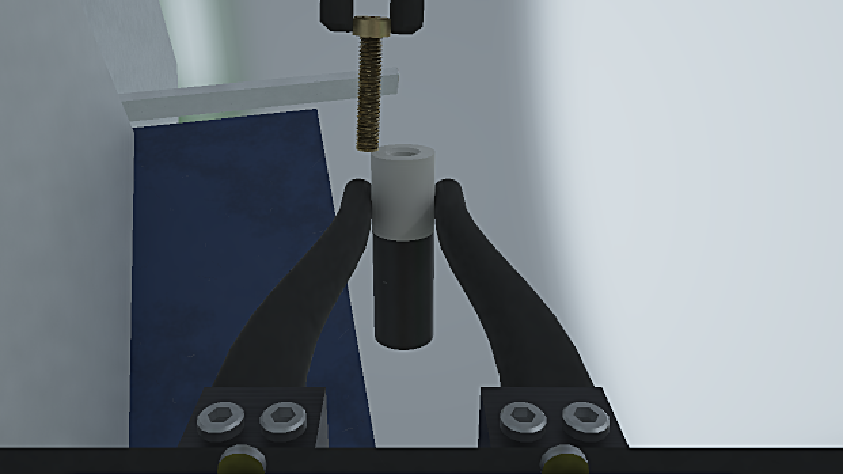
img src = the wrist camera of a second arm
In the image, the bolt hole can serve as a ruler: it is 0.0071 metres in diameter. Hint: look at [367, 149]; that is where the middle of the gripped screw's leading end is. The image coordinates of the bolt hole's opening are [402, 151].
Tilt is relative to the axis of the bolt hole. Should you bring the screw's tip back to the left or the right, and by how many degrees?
The right, 3°
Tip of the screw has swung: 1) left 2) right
1
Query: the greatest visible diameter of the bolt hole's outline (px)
28 px
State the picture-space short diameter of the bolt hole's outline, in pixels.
7 px
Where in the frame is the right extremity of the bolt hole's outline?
[416, 151]
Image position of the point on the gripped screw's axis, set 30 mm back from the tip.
[371, 28]
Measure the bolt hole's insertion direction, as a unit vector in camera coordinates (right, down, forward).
[0.01, 0.95, 0.30]
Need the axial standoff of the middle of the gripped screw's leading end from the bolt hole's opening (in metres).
0.0003 m
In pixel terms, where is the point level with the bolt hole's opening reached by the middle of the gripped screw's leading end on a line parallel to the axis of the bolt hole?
[367, 150]
